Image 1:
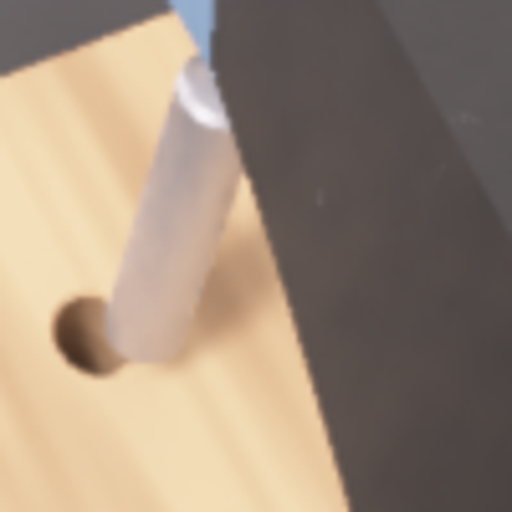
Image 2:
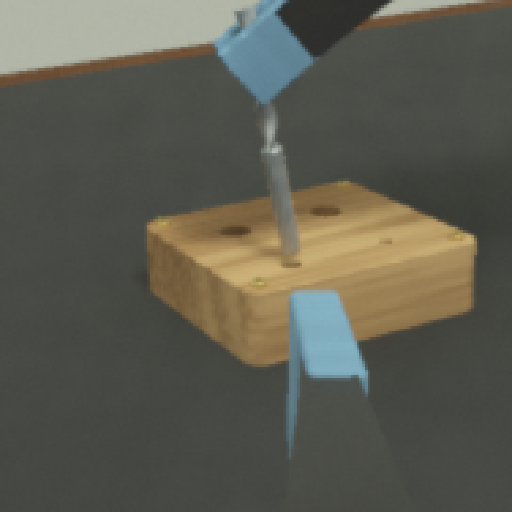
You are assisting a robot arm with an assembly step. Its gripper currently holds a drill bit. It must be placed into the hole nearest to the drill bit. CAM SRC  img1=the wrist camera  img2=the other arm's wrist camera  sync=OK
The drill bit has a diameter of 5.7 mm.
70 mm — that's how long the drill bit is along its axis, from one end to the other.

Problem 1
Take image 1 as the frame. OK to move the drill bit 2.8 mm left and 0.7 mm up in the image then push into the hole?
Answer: No. Tilt the drill bit's rear end 2.4° right and 9.6° down in the image, pivoting on its leading end. Then make that move, and guide it straight in.
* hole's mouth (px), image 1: (95, 334)
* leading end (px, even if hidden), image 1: (142, 332)
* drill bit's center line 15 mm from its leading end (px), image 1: (178, 223)
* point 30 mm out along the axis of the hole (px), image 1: (198, 177)
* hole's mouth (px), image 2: (290, 264)
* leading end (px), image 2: (291, 251)
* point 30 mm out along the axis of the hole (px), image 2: (288, 161)
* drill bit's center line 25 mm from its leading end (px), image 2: (275, 169)
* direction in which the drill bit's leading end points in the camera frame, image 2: [0.21, 0.88, 0.42]
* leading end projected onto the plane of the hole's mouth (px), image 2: (291, 260)
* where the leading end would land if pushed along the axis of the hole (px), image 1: (134, 344)
